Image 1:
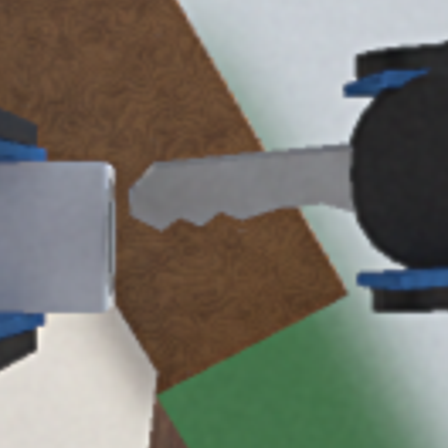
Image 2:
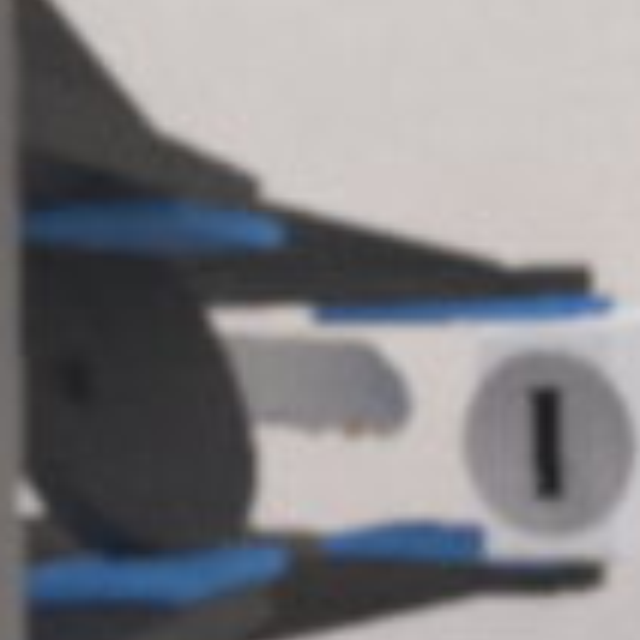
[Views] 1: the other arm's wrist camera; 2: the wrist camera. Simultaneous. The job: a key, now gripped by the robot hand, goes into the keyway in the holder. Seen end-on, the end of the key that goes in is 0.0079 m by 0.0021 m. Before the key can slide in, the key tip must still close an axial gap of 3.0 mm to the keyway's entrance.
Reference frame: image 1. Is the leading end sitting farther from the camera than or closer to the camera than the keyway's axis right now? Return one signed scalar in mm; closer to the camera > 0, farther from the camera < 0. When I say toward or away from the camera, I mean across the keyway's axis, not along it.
10.5
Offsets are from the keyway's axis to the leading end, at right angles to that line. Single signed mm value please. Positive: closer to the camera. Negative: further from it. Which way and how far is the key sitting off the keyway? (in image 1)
10.5
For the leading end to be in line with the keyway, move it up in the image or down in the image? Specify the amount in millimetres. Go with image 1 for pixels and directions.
Down, 3.8 mm
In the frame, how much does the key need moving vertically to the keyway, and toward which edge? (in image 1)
3.8 mm, toward the bottom edge
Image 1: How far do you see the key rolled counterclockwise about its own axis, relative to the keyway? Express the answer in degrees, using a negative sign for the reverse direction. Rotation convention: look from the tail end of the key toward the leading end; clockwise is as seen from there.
22.5
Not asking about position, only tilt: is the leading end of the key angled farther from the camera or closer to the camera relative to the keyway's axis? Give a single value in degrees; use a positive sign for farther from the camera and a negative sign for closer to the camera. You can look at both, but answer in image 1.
0.6
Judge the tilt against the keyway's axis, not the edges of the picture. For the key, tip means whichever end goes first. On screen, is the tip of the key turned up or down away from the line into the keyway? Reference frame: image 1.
down
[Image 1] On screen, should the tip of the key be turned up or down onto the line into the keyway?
up
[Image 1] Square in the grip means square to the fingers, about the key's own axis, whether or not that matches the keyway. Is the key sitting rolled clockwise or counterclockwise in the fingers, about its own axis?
Counterclockwise
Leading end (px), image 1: (130, 202)
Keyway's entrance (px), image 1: (110, 236)
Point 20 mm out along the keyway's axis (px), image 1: (286, 237)
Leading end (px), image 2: (398, 396)
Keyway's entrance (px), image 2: (547, 443)
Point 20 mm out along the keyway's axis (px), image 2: (414, 474)
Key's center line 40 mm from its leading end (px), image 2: (62, 389)
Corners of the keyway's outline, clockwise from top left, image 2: (529, 387), (560, 386), (565, 500), (534, 500)
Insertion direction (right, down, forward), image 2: [0.52, -0.09, 0.85]
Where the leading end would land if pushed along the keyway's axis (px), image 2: (417, 392)
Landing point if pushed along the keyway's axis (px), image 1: (103, 202)
